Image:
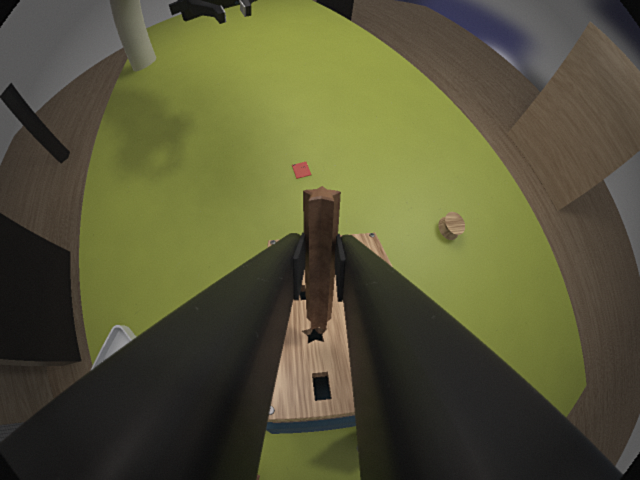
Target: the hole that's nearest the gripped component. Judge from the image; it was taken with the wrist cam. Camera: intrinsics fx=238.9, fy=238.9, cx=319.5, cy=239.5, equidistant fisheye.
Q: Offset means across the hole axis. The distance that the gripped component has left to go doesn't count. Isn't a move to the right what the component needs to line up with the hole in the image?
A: No

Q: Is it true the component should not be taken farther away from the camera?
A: No

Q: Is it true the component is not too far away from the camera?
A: Yes

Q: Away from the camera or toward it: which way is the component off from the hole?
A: toward

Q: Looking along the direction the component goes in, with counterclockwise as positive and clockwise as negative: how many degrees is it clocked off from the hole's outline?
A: -8°

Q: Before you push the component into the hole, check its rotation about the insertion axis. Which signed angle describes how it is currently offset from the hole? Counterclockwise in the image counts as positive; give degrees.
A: -8°

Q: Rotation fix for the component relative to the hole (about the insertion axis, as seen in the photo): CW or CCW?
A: CCW
